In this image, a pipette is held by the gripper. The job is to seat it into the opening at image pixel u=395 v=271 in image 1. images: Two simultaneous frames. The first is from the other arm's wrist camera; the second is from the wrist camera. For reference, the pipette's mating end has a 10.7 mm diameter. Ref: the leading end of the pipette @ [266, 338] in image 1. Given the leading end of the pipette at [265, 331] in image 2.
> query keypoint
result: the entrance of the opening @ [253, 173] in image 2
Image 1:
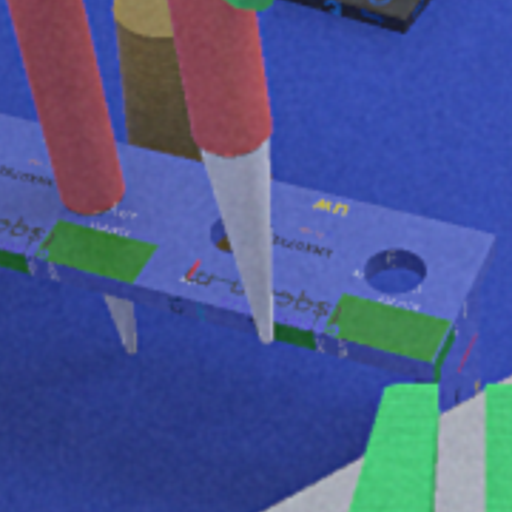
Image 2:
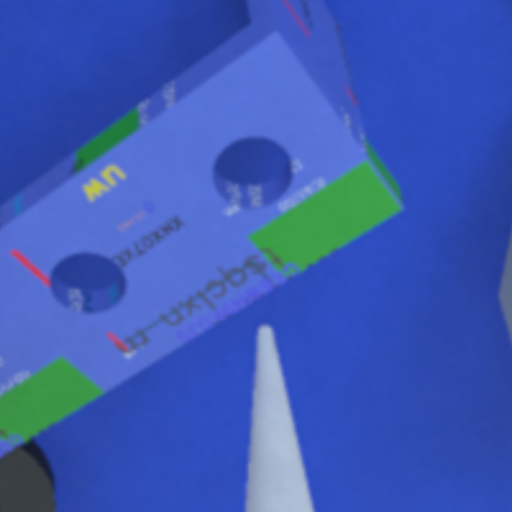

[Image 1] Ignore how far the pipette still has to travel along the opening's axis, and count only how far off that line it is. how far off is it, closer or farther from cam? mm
closer, 14 mm
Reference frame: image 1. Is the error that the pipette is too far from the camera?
No
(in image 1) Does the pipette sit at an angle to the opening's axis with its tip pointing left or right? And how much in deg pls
1° right
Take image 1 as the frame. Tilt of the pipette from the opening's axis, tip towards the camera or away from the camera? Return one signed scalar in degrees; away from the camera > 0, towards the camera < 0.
-3
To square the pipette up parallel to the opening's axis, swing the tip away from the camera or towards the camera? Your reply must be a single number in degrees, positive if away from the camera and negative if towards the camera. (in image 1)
3
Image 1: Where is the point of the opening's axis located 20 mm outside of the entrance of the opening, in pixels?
[390, 187]
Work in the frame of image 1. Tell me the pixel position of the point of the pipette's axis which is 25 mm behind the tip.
[248, 226]
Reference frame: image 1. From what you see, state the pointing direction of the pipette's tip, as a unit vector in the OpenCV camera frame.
[0.02, 0.69, 0.72]
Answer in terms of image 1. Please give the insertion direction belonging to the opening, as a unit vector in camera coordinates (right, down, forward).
[0.00, 0.65, 0.76]
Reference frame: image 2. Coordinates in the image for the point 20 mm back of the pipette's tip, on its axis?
[272, 425]
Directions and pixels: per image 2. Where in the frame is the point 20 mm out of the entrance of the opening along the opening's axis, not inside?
[268, 271]
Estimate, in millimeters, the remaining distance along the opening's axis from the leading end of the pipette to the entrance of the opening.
1 mm
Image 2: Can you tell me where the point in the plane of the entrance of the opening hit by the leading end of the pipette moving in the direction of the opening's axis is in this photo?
[264, 325]
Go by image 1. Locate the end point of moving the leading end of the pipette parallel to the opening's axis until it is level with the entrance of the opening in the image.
[267, 343]
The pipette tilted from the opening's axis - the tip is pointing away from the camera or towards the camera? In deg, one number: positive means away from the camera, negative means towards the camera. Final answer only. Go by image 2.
1
